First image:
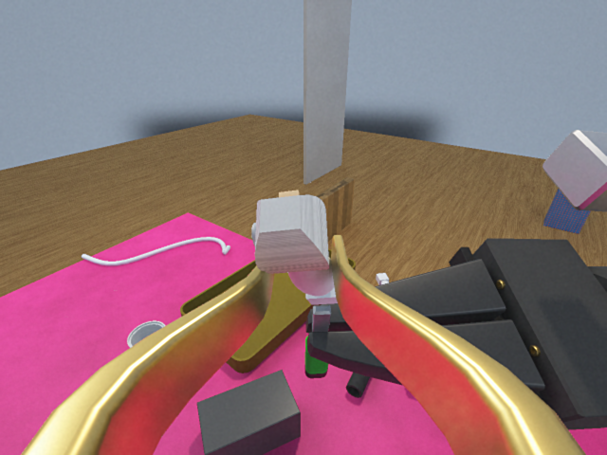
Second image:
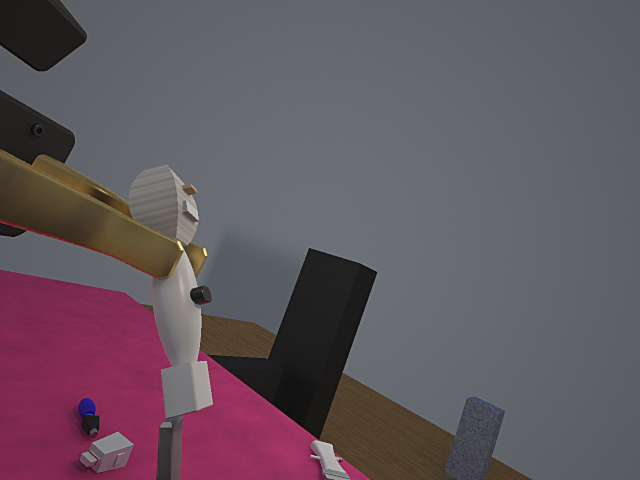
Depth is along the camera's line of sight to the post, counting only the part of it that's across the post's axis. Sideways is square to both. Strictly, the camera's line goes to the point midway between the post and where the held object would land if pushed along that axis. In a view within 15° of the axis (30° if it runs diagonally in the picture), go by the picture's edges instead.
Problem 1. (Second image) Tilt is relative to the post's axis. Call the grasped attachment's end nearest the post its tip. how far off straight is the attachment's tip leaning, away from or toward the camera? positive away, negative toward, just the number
-16°

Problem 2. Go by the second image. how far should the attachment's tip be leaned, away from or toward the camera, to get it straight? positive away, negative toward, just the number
+16°

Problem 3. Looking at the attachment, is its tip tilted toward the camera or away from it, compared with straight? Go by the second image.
toward

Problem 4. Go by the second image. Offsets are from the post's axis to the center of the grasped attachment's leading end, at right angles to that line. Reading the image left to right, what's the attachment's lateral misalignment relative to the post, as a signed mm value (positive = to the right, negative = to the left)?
+5.0 mm

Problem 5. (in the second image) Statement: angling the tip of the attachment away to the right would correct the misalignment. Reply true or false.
false

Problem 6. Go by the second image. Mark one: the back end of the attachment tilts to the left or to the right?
left

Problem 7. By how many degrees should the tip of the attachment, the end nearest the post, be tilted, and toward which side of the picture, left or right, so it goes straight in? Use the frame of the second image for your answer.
9° to the left

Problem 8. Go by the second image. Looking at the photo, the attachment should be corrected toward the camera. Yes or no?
No
